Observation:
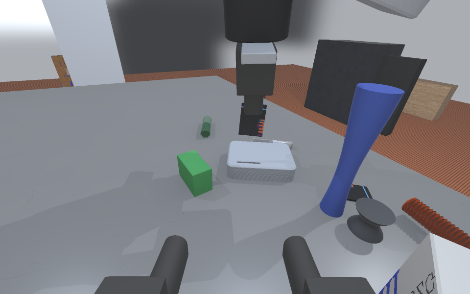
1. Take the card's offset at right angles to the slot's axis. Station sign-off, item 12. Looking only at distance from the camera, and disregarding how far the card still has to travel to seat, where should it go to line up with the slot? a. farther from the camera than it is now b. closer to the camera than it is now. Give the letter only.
b
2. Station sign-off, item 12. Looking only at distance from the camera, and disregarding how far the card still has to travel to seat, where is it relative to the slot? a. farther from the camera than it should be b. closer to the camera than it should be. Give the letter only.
a
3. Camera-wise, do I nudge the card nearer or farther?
nearer
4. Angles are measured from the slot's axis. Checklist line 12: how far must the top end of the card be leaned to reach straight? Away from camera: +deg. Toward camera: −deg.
-10°
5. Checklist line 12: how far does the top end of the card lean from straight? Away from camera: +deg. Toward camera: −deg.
10°
